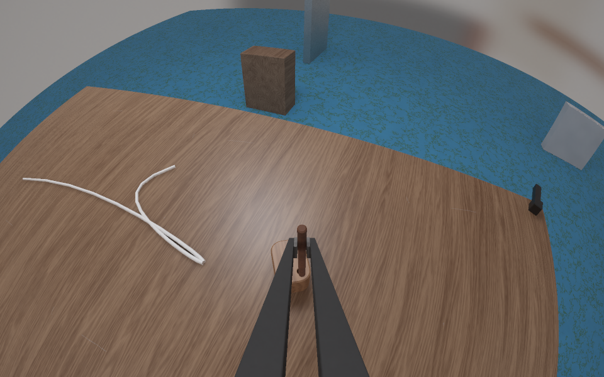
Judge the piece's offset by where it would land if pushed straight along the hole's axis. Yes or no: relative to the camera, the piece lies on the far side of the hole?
No
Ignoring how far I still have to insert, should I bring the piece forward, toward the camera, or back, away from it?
I should bring it back.
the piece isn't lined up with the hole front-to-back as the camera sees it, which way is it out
forward, toward the camera
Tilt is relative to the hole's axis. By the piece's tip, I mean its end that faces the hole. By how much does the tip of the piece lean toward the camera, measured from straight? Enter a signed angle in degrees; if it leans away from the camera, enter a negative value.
-3.7°
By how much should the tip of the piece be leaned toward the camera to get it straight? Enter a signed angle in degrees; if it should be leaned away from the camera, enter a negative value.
3.7°
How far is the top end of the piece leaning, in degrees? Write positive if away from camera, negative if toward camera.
-3.7°
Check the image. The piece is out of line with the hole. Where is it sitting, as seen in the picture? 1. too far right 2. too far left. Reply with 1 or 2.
1
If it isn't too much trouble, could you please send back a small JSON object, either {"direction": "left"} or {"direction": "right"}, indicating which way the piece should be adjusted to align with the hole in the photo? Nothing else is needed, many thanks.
{"direction": "left"}
